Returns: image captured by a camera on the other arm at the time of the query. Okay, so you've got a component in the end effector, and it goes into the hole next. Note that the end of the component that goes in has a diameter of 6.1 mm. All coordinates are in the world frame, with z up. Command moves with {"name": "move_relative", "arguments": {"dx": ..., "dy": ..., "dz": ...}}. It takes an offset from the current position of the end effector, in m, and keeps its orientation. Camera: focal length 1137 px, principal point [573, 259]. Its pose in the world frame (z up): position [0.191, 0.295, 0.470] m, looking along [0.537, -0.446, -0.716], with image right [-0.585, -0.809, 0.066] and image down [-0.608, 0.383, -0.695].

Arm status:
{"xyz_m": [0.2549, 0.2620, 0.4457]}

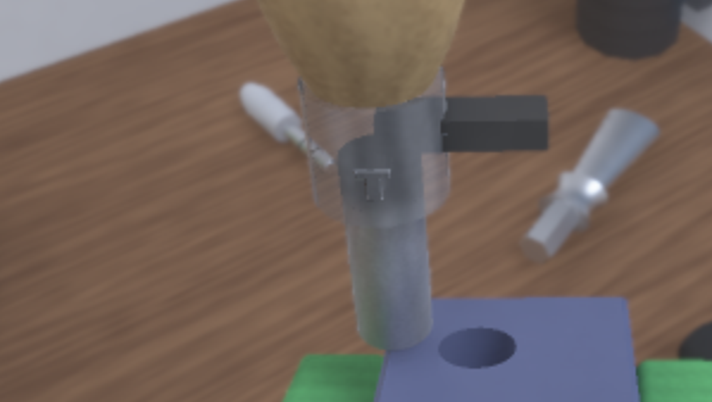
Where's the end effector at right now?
[0.2549, 0.2620, 0.4457]

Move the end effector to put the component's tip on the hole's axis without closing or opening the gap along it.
{"name": "move_relative", "arguments": {"dx": -0.0047, "dy": -0.0049, "dz": 0.0007}}
